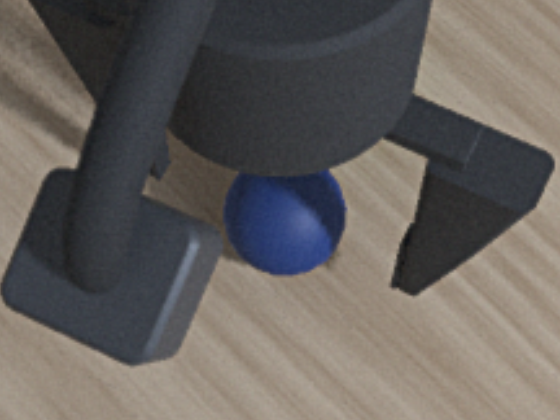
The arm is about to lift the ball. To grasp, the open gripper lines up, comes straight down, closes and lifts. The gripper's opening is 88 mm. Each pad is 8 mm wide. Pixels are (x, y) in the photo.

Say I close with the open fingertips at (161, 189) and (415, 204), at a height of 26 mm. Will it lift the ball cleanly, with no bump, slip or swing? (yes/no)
yes
